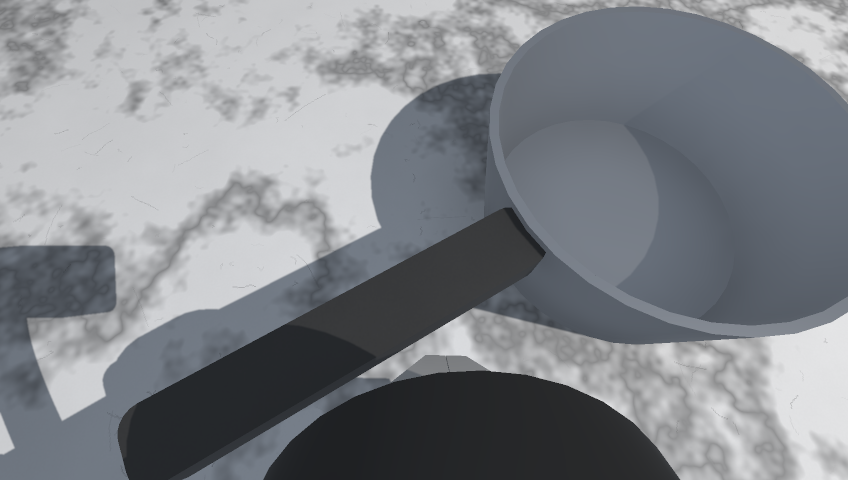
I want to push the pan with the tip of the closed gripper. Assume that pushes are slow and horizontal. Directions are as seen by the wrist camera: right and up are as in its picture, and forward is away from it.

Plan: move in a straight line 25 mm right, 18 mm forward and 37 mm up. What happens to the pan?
It slides, and turns clockwise by about 10° (seen from above).

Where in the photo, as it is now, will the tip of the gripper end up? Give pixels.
[514, 239]

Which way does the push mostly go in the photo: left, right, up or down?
up

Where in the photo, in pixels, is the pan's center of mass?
[618, 200]
